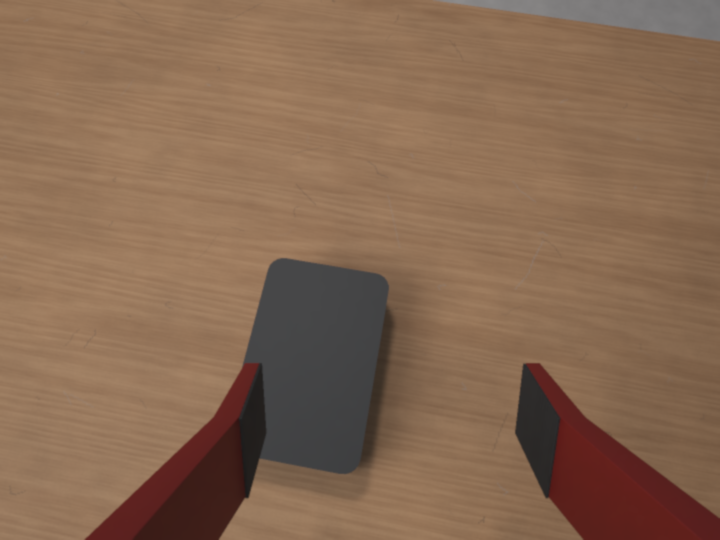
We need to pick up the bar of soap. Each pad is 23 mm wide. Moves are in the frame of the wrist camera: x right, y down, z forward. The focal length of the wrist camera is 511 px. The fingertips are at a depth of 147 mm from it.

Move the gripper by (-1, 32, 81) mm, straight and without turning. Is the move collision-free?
No

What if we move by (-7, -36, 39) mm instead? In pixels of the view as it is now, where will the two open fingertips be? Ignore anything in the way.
(264, 272) and (465, 272)

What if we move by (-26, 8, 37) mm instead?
(210, 394) and (413, 394)
